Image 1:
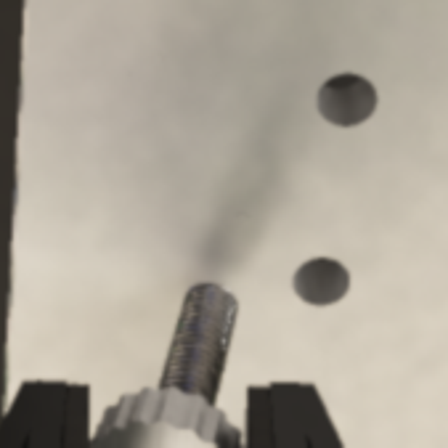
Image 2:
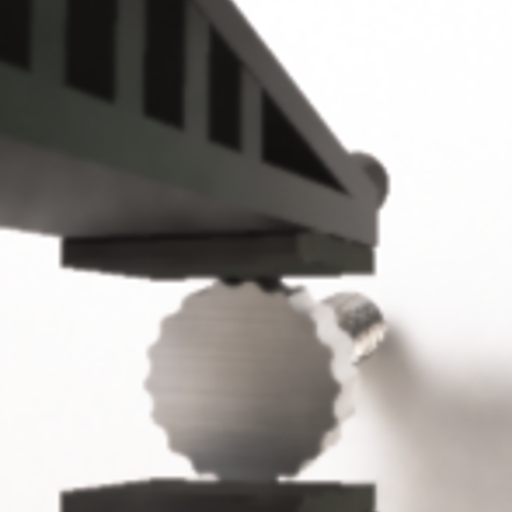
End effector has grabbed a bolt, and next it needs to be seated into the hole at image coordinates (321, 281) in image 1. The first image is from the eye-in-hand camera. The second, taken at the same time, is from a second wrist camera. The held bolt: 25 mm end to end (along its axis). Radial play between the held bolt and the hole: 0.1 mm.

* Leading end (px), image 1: (211, 302)
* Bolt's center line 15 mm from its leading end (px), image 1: (184, 404)
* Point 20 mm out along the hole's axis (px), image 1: (342, 420)
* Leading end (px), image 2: (351, 324)
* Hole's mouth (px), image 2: (355, 186)
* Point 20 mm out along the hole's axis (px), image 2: (272, 154)
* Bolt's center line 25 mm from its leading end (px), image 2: (240, 385)
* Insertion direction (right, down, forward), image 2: [0.28, 0.00, 0.96]
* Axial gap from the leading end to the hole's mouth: 2.8 mm
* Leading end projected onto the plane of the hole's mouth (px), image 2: (361, 325)
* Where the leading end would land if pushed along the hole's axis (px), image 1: (211, 285)
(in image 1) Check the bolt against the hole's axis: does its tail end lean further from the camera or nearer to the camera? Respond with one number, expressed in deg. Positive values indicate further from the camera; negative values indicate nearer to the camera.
-1
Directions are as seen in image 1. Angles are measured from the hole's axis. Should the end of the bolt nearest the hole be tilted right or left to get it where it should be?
left
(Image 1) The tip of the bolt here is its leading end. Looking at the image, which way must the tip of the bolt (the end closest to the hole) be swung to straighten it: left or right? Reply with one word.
left
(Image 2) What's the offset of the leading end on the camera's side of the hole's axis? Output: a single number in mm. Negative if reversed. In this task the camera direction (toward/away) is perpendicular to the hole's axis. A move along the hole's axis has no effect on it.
3.6
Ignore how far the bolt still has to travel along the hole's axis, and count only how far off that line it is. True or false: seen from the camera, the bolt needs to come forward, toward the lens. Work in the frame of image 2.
False
